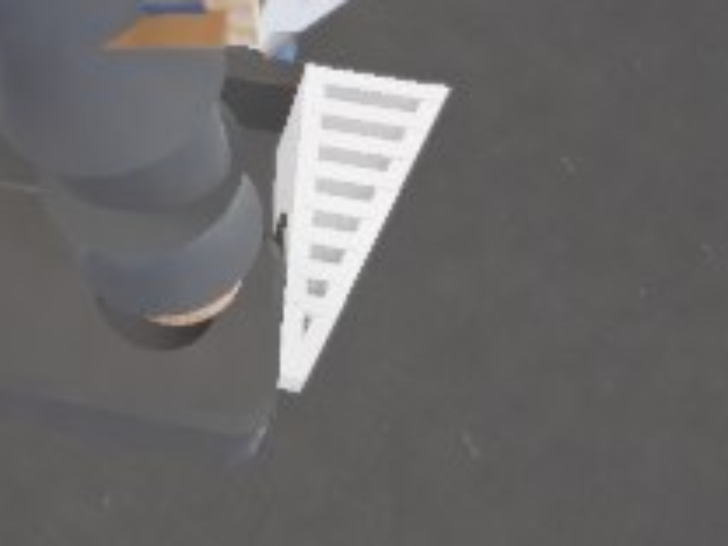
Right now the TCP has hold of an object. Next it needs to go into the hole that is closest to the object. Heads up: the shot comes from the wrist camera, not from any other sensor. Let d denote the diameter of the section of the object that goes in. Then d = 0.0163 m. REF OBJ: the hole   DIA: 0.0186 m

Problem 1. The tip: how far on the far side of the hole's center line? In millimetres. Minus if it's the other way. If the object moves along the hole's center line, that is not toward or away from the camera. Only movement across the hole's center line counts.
-9

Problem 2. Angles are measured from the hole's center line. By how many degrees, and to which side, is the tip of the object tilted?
16.4° to the right

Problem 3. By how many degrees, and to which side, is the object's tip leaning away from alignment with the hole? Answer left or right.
16.4 degrees, right

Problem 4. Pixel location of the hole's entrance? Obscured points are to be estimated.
[157, 291]

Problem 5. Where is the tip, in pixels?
[181, 266]

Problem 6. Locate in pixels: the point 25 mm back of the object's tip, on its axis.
[141, 165]

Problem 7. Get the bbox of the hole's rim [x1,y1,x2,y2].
[96, 236, 218, 351]

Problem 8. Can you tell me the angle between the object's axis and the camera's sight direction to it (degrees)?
28.0

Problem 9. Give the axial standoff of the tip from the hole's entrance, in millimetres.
27

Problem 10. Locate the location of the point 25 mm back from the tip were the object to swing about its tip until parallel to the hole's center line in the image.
[207, 165]

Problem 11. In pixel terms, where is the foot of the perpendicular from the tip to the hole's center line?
[177, 203]

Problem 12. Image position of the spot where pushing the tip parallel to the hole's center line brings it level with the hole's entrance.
[159, 350]
